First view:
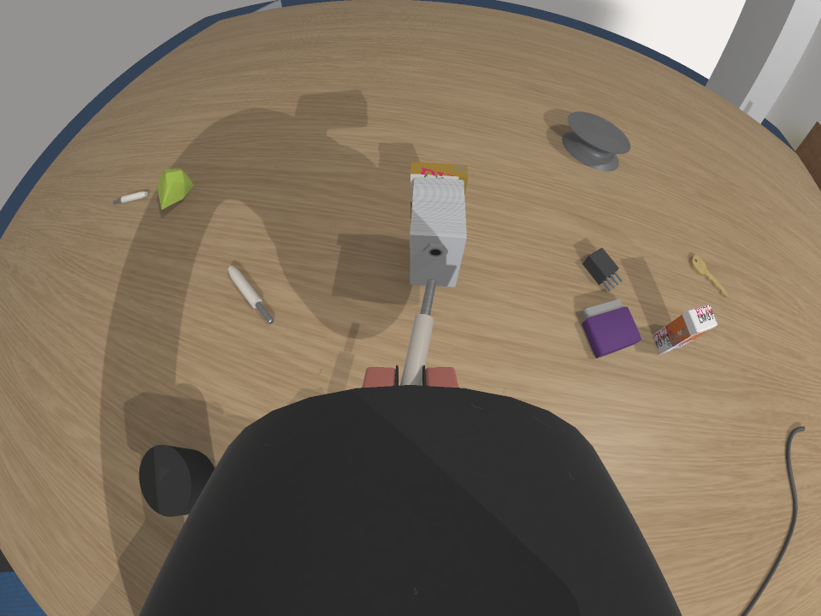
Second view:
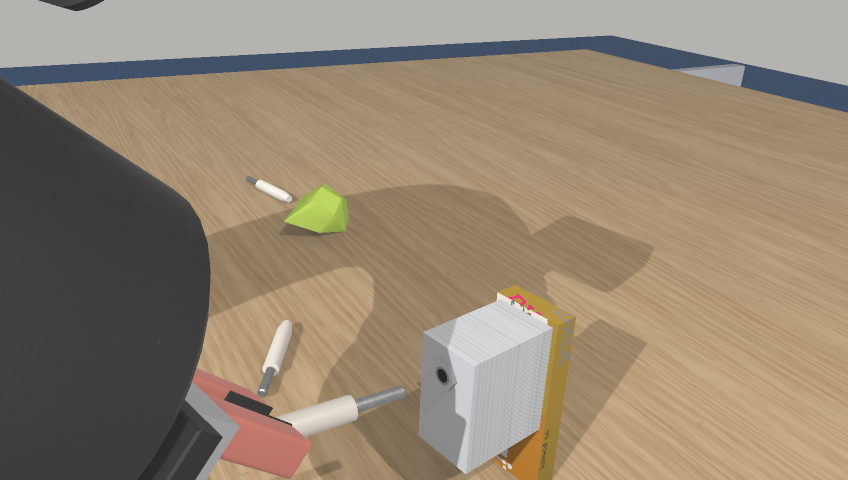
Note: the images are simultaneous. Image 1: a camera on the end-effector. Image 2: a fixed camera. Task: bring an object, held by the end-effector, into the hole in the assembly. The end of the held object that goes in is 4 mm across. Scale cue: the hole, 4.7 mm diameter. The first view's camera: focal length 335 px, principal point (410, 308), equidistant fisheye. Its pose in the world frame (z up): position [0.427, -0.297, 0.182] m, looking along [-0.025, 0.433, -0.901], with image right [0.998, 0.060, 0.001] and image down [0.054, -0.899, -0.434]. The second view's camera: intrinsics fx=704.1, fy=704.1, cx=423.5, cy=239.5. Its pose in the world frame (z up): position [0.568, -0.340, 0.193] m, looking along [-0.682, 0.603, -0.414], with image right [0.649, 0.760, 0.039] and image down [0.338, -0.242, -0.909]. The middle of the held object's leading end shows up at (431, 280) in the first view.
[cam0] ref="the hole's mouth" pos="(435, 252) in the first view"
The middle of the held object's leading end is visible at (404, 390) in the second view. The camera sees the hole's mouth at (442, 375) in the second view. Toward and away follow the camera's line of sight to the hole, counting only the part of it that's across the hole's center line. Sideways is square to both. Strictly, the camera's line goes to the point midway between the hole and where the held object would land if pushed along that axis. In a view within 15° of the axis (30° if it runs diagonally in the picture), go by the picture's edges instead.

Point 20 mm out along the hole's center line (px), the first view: (434, 292)
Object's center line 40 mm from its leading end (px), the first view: (413, 371)
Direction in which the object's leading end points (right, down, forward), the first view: [0.19, -0.87, 0.46]
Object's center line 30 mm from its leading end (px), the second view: (314, 419)
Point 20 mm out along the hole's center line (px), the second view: (393, 399)
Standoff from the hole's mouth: 14.7 mm
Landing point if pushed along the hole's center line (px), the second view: (439, 373)
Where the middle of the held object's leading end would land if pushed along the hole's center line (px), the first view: (432, 252)
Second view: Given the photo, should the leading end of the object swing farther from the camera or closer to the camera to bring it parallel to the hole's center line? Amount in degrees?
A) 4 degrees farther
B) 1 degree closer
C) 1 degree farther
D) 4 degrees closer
A
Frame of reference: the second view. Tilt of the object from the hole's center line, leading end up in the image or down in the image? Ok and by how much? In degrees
Down, 7 degrees
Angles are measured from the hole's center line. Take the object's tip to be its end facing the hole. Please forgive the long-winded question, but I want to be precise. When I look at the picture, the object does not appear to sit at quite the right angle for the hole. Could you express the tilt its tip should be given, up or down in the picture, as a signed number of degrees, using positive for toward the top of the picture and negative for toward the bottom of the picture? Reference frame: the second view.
+7°
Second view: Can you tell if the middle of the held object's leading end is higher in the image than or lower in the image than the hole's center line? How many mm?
Higher, 0.9 mm
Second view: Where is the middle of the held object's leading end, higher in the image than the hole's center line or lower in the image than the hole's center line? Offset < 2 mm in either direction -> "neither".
neither
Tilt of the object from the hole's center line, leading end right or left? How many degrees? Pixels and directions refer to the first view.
Right, 8 degrees
